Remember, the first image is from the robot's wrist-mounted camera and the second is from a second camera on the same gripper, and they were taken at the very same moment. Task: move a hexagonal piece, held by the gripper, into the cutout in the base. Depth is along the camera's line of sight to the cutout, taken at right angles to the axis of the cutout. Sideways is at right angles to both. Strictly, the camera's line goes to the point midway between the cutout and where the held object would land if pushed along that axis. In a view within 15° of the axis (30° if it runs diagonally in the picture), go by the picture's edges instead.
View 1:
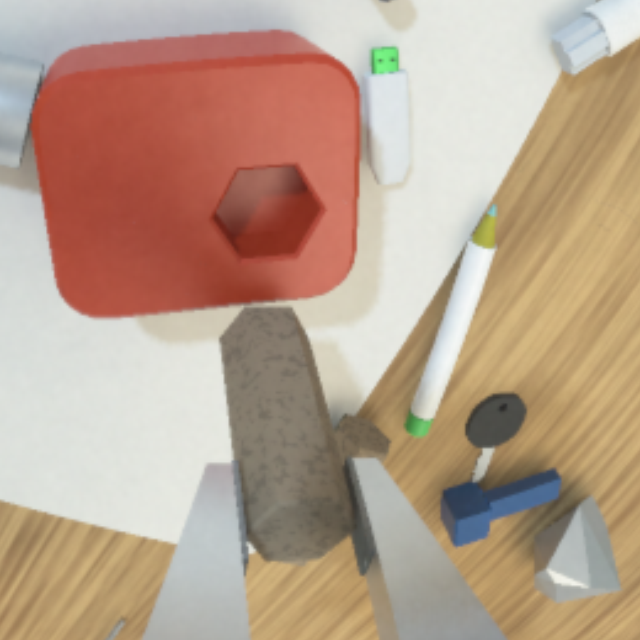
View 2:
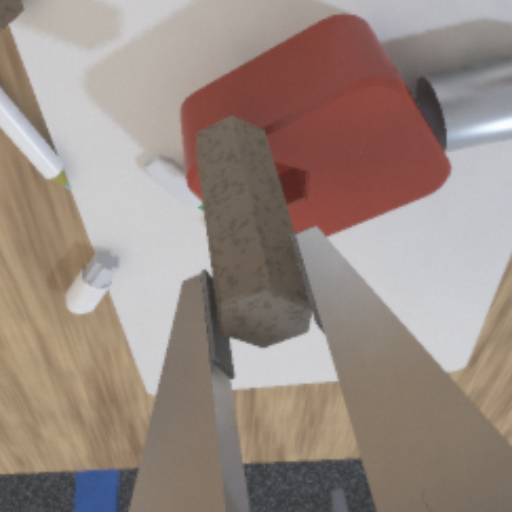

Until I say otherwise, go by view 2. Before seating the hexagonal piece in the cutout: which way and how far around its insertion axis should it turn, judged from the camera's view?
counterclockwise 4.7°
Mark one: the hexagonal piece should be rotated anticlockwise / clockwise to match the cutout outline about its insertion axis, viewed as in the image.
anticlockwise
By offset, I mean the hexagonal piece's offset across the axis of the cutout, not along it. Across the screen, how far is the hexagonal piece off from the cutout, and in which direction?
10.0 mm to the left
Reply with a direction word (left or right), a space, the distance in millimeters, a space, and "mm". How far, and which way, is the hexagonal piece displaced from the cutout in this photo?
left 10.0 mm
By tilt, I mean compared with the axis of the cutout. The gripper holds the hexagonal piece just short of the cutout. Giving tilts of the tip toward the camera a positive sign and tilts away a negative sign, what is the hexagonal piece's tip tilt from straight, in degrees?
-6.3°
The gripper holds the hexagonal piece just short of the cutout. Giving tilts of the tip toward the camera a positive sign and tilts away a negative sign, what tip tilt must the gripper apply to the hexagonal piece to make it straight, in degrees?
+6.3°
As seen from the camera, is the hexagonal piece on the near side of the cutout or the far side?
near
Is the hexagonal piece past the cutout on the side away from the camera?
No
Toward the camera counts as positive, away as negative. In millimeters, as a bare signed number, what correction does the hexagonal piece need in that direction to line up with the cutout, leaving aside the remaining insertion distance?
-30.0
